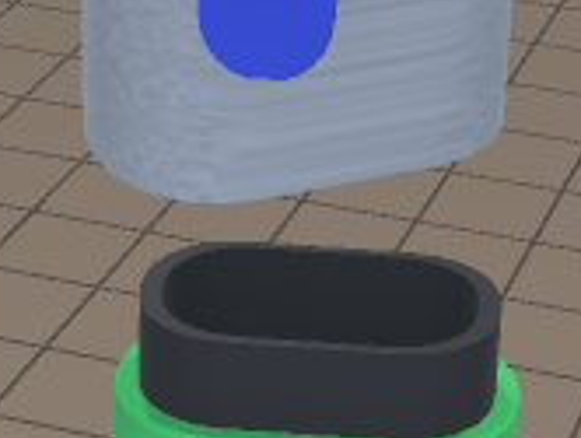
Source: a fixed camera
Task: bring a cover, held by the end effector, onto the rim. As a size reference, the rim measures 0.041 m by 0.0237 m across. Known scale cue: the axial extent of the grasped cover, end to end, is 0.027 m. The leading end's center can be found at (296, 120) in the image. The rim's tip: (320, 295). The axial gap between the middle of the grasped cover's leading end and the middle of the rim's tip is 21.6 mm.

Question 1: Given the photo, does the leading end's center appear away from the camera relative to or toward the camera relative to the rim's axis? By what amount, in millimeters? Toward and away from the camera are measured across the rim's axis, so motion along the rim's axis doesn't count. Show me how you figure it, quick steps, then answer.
Leading end at (296, 120), rim at (320, 295)
Gap along the axis ≈ 21.6 mm
Pushed straight on, it lands at (291, 293)
Its miss has a component of 1.3 px away from the camera
Scale that way ≈ 4.3 px/mm
Offset = 1.3 / 4.3 = 0.3 mm
So: away, 0.3 mm
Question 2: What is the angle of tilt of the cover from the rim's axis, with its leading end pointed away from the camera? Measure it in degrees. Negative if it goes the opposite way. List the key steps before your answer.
Leading end at (296, 120)
10 mm back along its center line: (299, 39)
If it were straight, that would be at (299, 36)
The difference has a component of 2.7 px toward the camera
At about 3.66 px/mm, that's 2.7 / 3.66 = 0.7 mm
Its top leans asin(0.7 / 10) = 4° that way, so its leading end points away from the camera
So: +4
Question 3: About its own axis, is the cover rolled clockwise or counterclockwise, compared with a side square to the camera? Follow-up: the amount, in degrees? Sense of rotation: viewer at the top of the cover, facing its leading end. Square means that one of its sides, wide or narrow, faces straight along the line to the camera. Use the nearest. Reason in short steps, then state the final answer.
Across its leading end, its midline runs from (93, 156) to (487, 86)
Square to the camera, that would run from (83, 114) to (508, 126)
So it's rolled about 23° counterclockwise
So: counterclockwise, 23 degrees
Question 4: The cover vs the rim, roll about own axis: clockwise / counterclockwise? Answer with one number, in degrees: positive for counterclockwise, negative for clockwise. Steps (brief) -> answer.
Across its leading end, its midline runs from (93, 156) to (487, 86)
Matched to the rim, that would run from (86, 105) to (509, 135)
So it's rolled about 28° counterclockwise
So: +28
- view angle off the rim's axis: 61 degrees
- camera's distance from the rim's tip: 29.5 cm
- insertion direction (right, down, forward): [-0.04, 0.92, 0.40]
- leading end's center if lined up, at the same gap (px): (326, 122)
